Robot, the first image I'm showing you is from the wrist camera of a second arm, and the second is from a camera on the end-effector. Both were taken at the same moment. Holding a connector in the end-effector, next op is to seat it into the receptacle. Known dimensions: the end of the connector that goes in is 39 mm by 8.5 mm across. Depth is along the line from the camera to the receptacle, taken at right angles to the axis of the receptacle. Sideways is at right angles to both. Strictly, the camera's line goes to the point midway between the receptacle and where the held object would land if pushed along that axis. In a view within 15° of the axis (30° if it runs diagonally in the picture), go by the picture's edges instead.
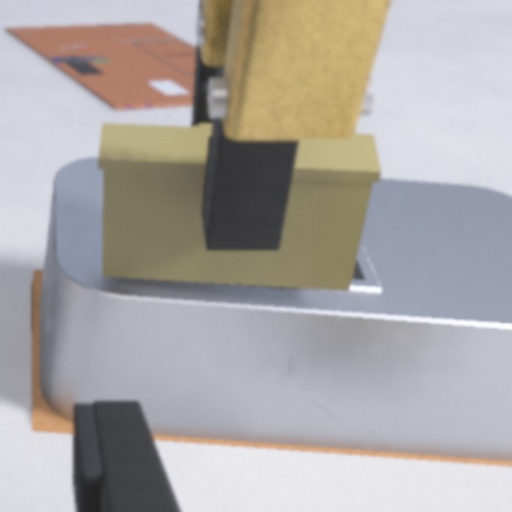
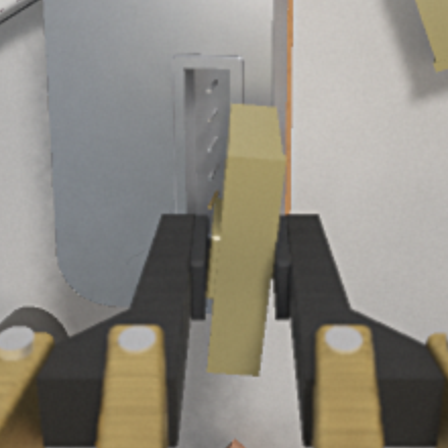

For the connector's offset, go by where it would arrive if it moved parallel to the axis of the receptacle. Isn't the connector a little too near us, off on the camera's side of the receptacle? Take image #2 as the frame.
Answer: No
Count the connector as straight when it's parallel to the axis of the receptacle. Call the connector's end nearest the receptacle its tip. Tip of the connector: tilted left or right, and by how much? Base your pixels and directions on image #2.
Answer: Left by 10°
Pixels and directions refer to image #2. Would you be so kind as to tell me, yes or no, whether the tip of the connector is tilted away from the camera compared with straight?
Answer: No
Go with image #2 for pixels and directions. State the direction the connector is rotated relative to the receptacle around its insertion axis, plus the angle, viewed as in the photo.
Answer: clockwise, 6°
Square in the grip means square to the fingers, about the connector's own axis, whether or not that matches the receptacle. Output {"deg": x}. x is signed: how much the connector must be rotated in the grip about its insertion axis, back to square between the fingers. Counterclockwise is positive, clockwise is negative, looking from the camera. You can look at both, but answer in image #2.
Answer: {"deg": 5}
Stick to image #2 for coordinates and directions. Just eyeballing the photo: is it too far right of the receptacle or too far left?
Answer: It's too far right.
